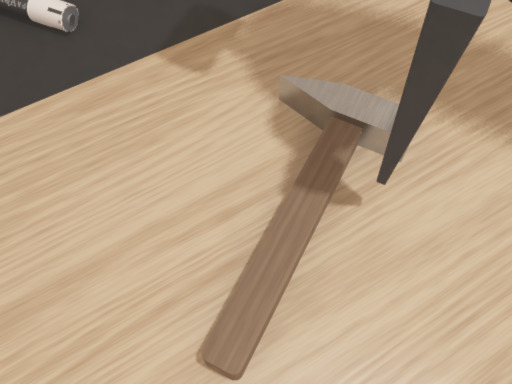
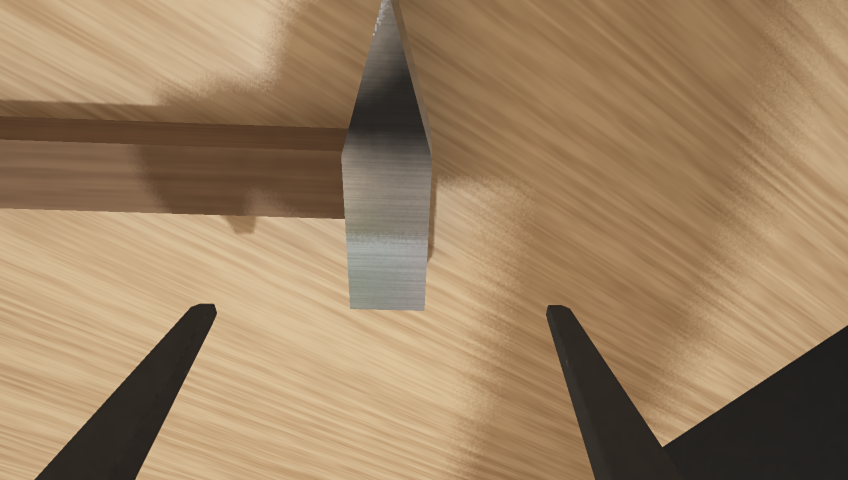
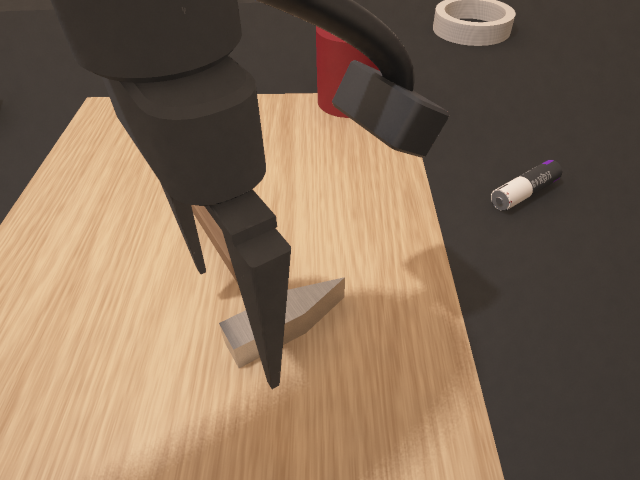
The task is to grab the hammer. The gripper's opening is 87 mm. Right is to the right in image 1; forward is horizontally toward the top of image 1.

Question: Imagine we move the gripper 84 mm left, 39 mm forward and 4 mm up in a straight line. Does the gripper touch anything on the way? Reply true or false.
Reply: false
